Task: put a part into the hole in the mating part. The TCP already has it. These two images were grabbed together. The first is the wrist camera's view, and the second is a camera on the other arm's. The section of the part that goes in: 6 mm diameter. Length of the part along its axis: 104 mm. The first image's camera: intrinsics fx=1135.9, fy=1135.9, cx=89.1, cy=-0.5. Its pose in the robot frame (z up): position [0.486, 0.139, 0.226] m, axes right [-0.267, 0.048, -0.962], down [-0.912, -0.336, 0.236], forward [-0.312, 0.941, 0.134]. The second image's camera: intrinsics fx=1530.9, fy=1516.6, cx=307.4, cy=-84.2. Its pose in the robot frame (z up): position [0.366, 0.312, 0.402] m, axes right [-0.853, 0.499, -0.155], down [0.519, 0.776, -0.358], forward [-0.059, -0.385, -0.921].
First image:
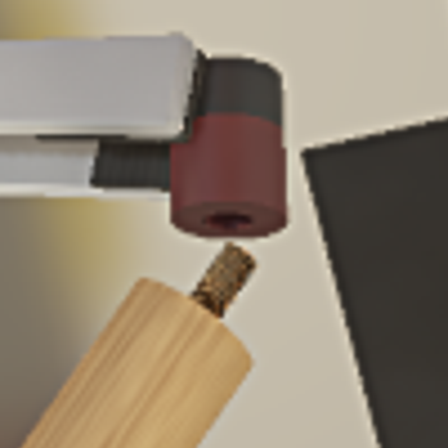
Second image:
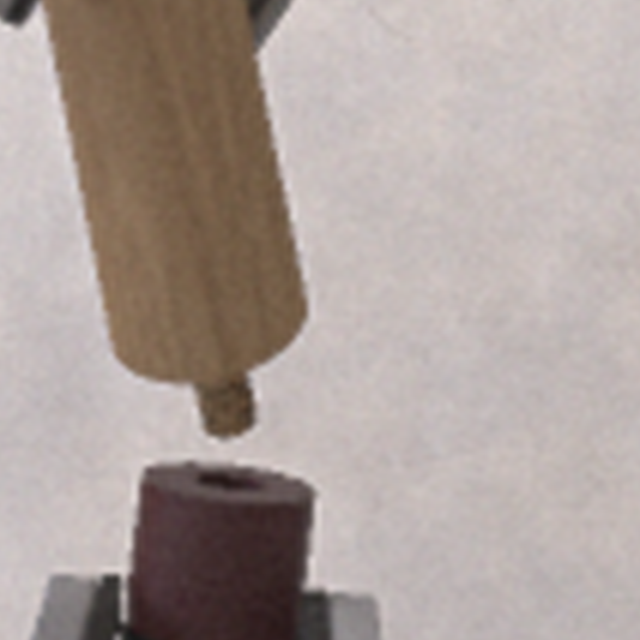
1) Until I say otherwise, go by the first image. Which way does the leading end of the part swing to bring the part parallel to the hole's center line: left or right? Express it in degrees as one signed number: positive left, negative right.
33
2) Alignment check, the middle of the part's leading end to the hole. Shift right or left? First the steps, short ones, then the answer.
Leading end at [241, 254], hole at [228, 221]
Gap along the axis ≈ 5.6 mm
Pushed straight in, it lands at [241, 218]
Its miss has a component of 12.4 px right
Scale that way ≈ 6.58 px/mm
Offset = 12.4 / 6.58 = 1.9 mm
Answer: left
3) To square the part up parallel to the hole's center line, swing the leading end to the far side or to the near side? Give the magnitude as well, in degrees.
5° to the near side
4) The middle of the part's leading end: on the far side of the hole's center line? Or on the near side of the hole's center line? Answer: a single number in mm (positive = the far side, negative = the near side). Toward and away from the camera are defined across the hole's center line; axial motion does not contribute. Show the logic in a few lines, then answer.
The first image: leading end at [241, 254], hole at [228, 221]
The second image: leading end at [230, 421], hole at [228, 481]
Let g be the gap along the axis, d the offset away from the first image's camera, and s the offset to the right in the first image
s ≈ 1.9 mm
In the first image it looks 4.9 mm out along the axis: 0.94 g + 0.33 d = 4.9
In the second image it looks -0.6 mm across the axis (right is positive): 0.94 d + 0.33 s = -0.6
Solving: g = 5.7 mm, d = -1.3 mm
Answer: -1.3
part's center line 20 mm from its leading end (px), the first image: [166, 363]
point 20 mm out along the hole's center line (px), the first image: [230, 354]
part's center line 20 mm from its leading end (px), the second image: [197, 262]
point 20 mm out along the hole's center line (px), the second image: [251, 285]
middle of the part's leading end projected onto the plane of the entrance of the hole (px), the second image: [223, 476]
